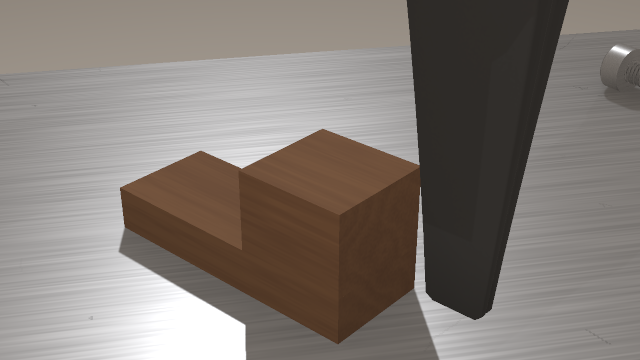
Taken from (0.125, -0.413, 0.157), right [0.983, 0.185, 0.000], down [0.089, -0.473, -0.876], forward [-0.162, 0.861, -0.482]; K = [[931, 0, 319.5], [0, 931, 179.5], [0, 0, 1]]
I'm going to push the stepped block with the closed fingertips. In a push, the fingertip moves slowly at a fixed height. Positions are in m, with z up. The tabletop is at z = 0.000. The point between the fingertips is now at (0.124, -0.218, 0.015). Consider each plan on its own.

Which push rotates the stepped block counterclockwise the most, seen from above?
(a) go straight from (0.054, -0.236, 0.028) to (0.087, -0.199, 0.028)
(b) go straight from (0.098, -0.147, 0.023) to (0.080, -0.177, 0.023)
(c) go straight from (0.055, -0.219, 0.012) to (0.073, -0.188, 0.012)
(a)

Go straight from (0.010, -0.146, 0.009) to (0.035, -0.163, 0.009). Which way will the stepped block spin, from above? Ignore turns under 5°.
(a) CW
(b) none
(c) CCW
b

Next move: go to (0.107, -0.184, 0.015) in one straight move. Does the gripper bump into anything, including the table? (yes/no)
yes

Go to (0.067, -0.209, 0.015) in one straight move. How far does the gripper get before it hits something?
About 0.016 m

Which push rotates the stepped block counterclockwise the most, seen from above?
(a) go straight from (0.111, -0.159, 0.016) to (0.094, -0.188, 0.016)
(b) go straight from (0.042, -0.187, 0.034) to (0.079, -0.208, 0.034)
(b)

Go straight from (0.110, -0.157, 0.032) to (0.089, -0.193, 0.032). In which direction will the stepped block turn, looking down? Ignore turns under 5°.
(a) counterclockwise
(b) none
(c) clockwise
c
